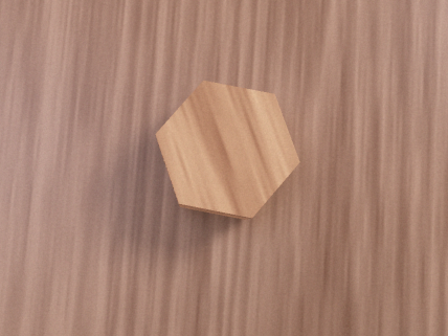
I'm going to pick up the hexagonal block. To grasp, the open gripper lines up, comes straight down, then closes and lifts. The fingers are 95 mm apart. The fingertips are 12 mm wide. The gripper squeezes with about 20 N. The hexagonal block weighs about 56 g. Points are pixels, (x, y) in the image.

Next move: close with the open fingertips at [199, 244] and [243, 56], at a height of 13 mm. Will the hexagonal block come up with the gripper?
Yes
